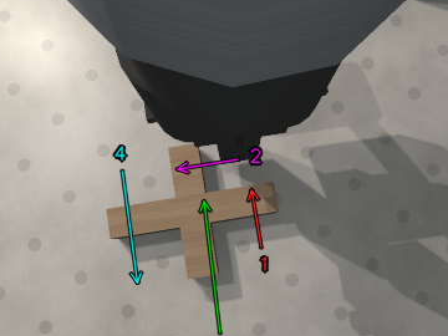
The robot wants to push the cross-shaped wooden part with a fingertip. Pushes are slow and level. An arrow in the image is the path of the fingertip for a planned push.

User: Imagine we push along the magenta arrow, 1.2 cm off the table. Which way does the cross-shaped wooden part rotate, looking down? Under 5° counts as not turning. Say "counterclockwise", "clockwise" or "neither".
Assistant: counterclockwise
